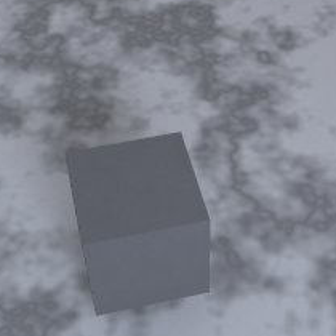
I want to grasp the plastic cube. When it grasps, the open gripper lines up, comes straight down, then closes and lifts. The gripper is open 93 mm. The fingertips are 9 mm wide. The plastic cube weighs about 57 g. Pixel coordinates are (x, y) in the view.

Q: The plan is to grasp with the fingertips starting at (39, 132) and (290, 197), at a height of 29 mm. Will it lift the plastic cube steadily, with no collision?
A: No.
